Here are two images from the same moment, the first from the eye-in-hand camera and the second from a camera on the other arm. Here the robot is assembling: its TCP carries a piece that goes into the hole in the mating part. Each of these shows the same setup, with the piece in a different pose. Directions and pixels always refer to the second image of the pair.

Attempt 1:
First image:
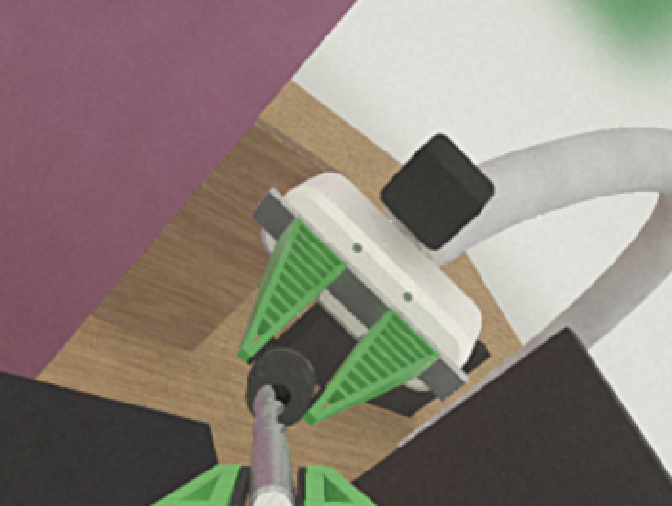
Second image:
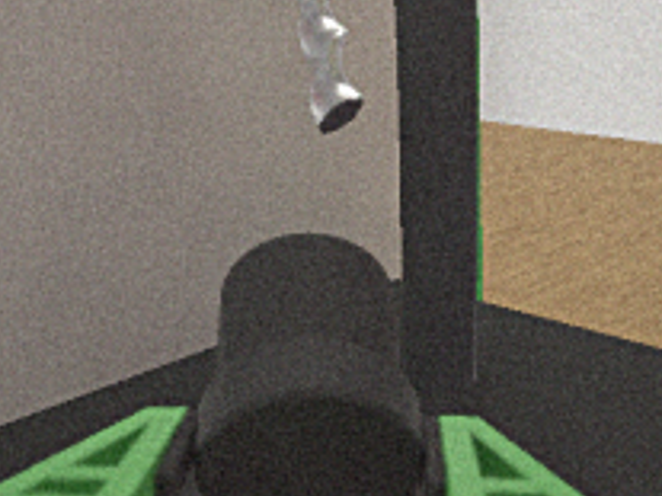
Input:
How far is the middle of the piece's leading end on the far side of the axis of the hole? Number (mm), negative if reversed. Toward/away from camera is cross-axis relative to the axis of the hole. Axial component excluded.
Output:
-4
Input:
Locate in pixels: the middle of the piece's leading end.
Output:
(340, 115)
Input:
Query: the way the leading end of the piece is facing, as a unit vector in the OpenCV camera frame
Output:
[0.12, 0.63, -0.77]

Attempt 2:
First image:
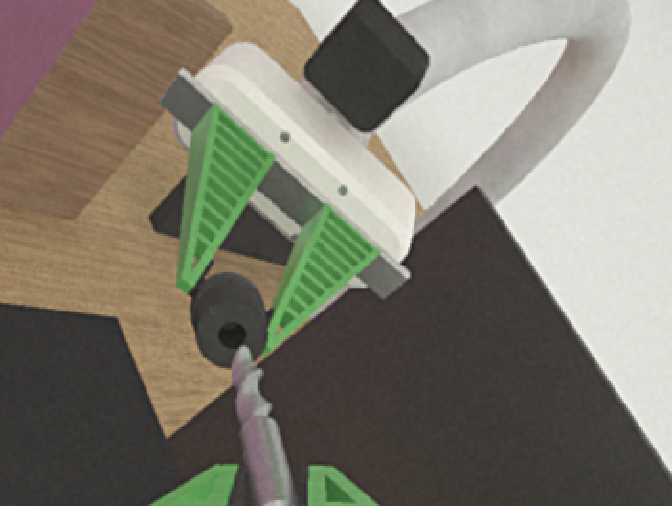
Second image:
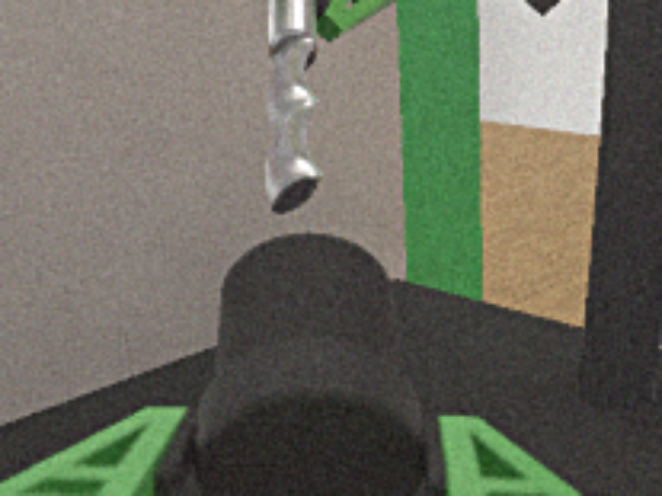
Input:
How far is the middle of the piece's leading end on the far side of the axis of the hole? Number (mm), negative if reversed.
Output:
-1
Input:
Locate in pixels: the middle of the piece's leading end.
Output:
(294, 195)
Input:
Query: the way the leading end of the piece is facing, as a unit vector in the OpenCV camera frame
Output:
[0.05, 0.60, -0.80]

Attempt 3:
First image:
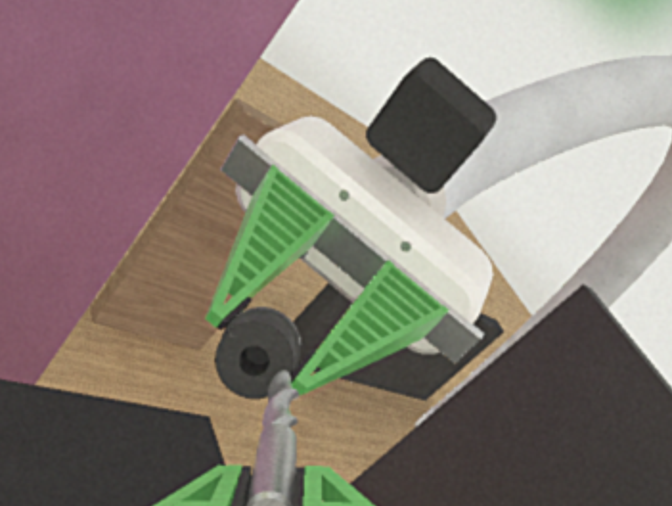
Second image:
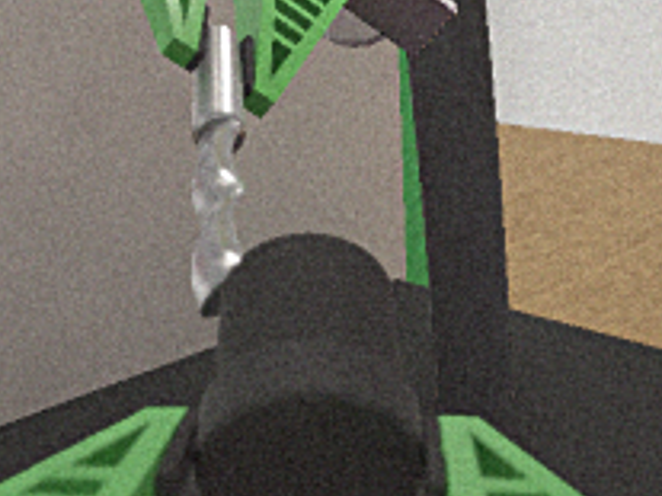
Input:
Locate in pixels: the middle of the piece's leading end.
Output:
(224, 296)
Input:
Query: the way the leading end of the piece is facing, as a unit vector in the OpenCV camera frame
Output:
[0.11, 0.55, -0.82]
